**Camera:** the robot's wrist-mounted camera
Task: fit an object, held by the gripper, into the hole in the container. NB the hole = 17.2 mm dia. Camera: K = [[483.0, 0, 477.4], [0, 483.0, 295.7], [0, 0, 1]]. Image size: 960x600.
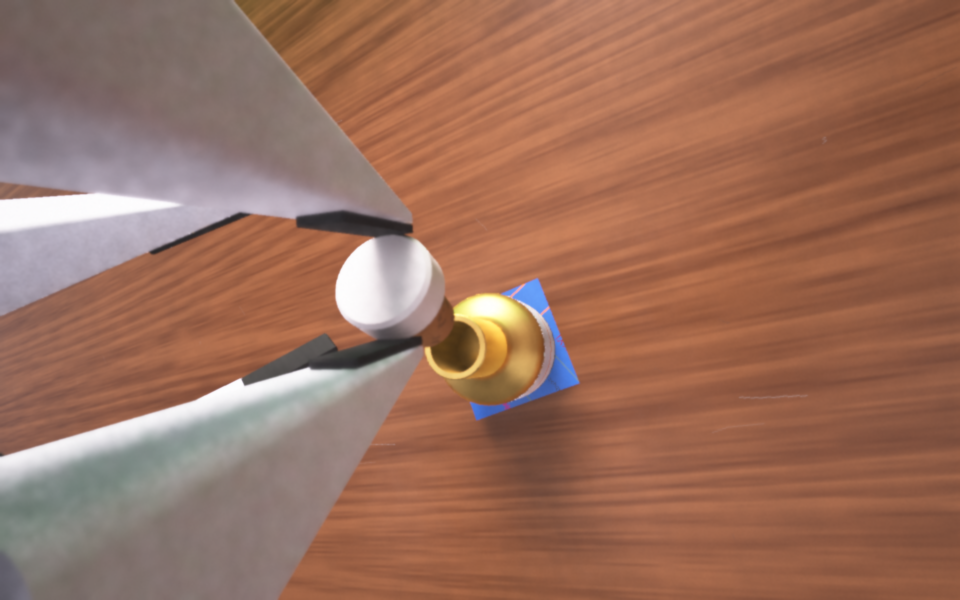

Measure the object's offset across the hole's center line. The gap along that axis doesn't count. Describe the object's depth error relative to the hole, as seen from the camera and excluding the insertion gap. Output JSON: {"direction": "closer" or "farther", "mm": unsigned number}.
{"direction": "closer", "mm": 1.6}

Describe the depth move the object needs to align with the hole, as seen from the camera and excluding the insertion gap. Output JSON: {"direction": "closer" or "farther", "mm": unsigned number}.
{"direction": "farther", "mm": 1.6}

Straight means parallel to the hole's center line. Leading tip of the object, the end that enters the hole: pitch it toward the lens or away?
Away

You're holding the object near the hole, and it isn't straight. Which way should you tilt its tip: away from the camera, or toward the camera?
away

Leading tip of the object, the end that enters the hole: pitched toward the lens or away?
Toward the lens

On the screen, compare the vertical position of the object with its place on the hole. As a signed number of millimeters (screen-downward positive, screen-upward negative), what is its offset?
-6.8 mm

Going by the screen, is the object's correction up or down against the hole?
The correction is down on the screen.

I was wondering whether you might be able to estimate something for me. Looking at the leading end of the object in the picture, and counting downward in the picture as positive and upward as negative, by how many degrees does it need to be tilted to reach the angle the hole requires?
-16°

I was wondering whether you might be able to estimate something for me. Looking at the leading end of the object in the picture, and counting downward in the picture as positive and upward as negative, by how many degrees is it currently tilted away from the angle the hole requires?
+16°

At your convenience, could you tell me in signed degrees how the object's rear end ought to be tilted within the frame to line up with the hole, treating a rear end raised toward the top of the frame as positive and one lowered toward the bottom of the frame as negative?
-16°
